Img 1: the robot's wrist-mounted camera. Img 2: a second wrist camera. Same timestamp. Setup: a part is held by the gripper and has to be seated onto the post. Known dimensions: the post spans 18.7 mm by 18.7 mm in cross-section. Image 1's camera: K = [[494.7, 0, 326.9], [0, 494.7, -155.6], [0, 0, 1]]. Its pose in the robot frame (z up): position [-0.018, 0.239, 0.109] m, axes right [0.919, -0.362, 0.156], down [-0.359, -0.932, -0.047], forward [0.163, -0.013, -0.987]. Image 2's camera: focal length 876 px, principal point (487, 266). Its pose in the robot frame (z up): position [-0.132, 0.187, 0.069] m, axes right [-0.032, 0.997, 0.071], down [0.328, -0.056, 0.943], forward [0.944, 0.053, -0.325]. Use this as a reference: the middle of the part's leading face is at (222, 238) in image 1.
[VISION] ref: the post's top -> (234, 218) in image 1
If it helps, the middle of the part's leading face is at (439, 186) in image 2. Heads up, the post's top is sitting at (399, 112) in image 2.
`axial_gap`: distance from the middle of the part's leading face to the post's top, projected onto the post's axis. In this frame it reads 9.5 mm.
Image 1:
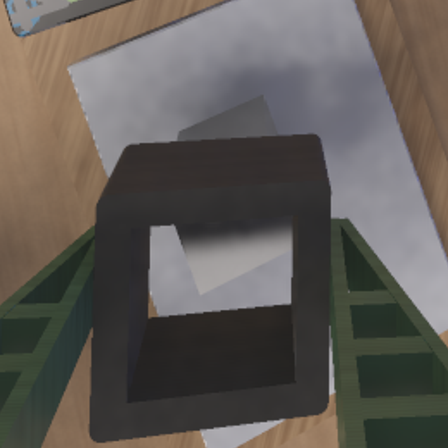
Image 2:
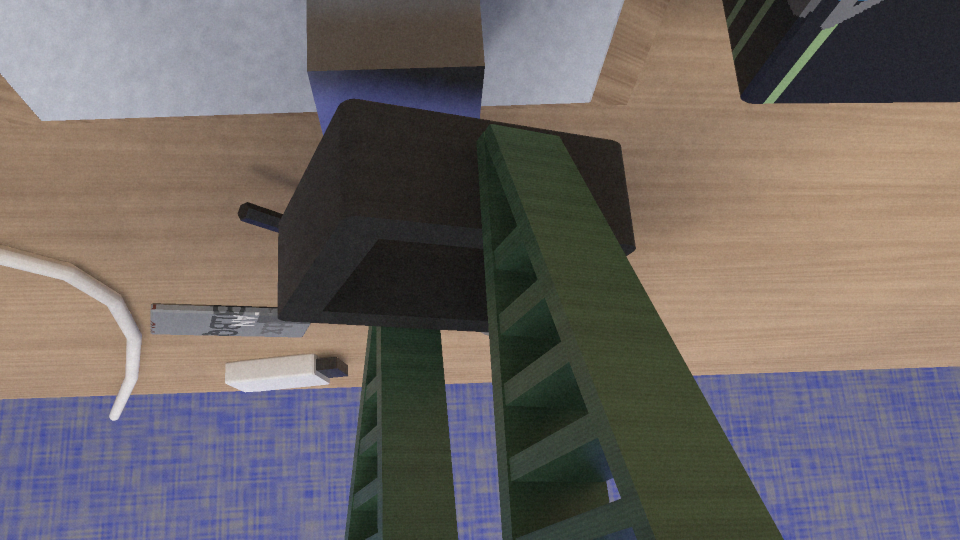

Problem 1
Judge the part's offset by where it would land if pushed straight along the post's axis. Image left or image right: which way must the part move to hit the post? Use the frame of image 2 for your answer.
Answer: Image left
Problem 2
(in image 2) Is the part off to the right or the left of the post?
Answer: It's off to the right.
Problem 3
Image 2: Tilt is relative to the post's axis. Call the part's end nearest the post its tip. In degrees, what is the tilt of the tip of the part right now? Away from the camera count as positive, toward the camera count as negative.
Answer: +2°
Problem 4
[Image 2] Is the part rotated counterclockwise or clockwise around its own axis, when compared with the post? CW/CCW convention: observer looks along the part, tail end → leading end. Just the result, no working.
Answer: Clockwise
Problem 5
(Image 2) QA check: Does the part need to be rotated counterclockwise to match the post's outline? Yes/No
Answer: Yes
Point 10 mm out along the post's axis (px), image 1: (232, 264)
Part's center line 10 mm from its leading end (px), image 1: (216, 294)
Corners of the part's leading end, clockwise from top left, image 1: (122, 143), (321, 132), (318, 329), (116, 351)
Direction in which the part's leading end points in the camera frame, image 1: [-0.13, 0.04, 0.99]
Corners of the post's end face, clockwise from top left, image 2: (306, 71), (485, 65), (476, 146), (327, 152)
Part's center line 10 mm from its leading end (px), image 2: (444, 269)
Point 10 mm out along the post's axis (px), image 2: (403, 191)
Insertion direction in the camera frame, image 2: [-0.07, -0.94, 0.32]
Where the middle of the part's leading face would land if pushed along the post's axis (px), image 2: (434, 110)
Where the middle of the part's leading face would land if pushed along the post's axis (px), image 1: (225, 197)
